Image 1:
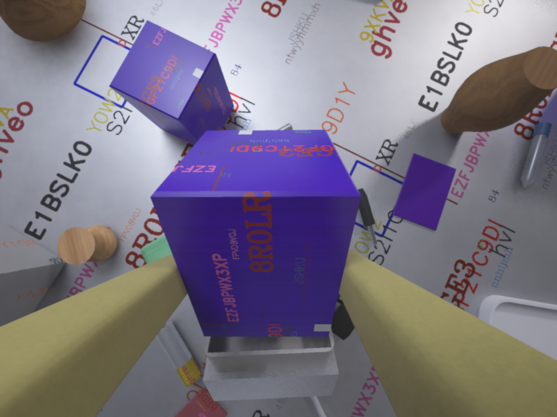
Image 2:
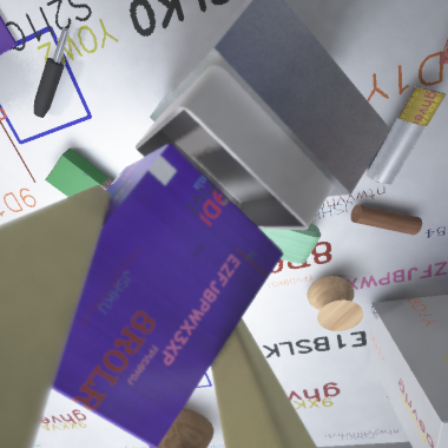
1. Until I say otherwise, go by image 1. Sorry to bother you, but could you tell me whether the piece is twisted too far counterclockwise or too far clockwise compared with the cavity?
Clockwise
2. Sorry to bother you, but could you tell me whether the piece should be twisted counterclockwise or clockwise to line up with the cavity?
Counterclockwise
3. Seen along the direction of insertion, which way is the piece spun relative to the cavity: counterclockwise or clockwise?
It's spun clockwise.
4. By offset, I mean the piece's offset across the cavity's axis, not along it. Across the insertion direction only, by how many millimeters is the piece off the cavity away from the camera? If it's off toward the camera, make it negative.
-1.2 mm
